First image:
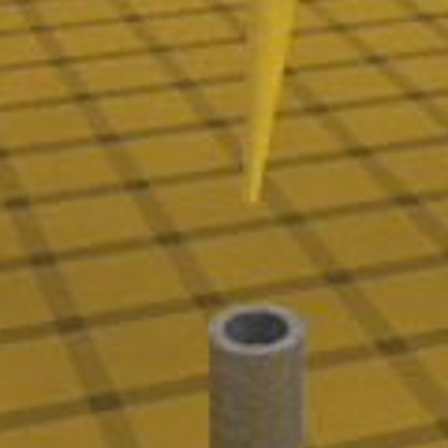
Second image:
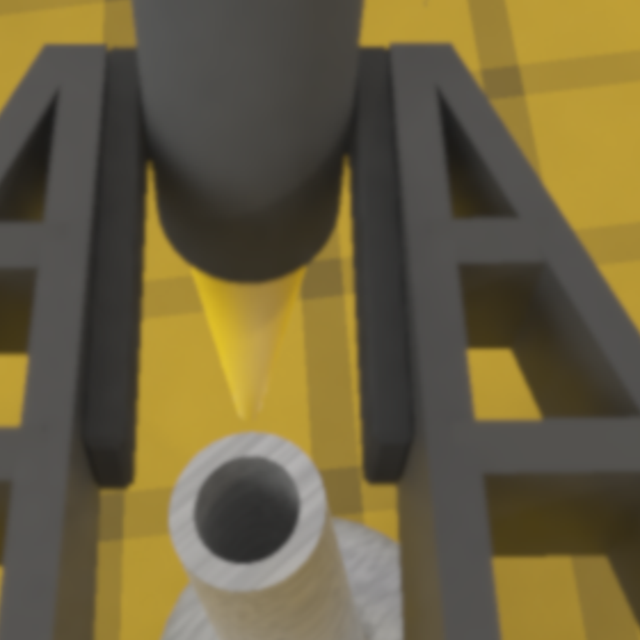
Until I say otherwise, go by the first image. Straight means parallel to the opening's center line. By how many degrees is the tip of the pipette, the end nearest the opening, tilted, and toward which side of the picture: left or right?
6° to the left
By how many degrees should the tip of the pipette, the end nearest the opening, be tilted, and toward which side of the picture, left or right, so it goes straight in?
6° to the right
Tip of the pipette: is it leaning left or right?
Left.
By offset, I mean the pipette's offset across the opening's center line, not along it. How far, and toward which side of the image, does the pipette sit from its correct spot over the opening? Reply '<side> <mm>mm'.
left 1mm
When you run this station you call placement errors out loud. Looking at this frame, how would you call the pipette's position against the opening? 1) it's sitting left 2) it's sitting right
1
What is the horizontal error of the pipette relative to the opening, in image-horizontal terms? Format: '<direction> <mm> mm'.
left 1 mm
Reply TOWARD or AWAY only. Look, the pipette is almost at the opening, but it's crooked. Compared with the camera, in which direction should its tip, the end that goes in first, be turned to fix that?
AWAY
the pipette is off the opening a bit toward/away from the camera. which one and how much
away, 4 mm
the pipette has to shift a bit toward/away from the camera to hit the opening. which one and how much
toward, 4 mm
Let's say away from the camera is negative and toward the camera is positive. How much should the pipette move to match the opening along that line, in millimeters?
+4 mm
